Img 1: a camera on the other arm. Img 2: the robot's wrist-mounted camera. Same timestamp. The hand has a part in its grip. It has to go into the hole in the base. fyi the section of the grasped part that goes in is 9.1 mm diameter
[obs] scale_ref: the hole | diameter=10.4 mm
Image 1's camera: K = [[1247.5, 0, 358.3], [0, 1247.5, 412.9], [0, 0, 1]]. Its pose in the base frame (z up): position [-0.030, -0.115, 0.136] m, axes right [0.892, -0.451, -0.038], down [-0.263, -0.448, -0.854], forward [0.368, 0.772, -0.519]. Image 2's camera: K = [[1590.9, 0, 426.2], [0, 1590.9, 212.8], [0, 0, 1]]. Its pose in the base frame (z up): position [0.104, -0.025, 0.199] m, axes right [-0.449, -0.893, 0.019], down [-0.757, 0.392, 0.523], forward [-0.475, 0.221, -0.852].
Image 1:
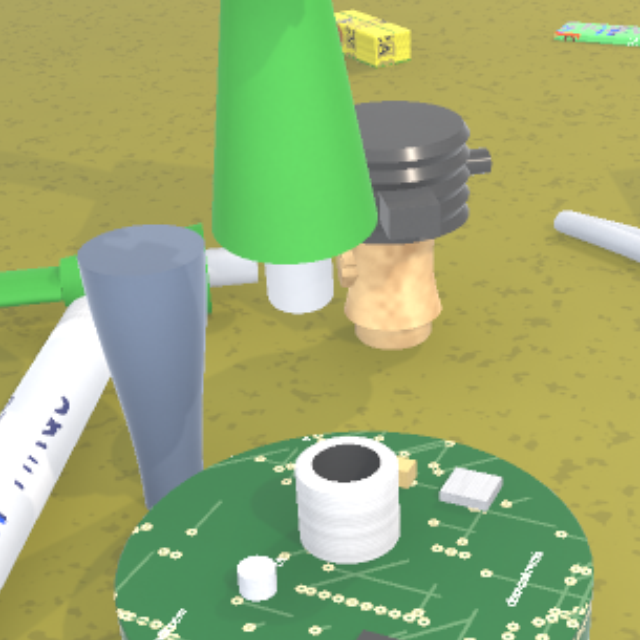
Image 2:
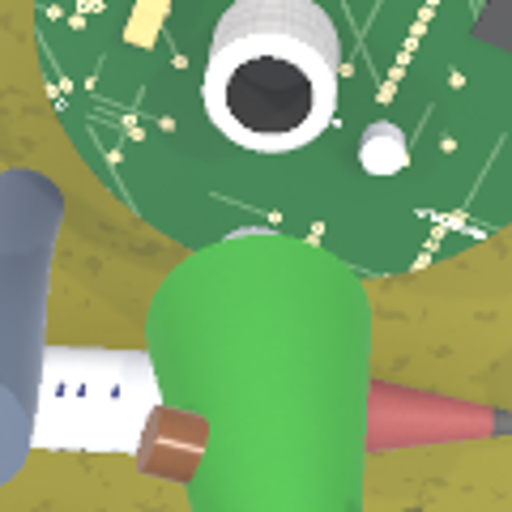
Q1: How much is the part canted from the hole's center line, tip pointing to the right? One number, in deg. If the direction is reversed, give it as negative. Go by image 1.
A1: 1
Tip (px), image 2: (252, 262)
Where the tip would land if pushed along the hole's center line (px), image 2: (269, 133)
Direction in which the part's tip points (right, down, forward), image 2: [-0.15, -0.52, 0.84]
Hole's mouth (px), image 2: (269, 96)
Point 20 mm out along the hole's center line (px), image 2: (257, 182)
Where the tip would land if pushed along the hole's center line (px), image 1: (312, 463)
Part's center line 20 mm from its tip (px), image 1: (289, 164)
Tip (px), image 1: (301, 295)

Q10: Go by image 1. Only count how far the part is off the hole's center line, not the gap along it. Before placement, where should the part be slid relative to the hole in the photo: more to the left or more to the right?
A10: It should be slid more to the right.

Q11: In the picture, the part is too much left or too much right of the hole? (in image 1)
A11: Too much left
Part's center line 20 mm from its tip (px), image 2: (265, 380)
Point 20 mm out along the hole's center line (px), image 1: (340, 344)

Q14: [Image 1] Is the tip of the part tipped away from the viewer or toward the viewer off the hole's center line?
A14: Away

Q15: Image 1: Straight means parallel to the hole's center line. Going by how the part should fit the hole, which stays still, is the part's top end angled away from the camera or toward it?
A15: The top end is angled 7 degrees toward the camera.
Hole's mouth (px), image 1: (346, 462)
